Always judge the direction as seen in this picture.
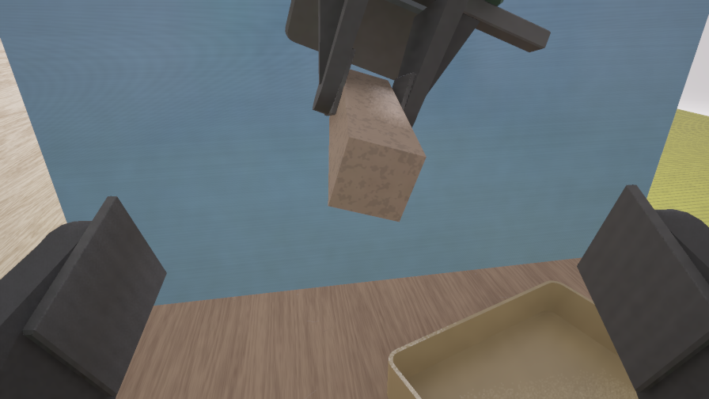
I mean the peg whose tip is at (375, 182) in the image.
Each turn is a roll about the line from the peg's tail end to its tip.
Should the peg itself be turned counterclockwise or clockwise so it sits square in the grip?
Clockwise
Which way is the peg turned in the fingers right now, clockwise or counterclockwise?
Counterclockwise
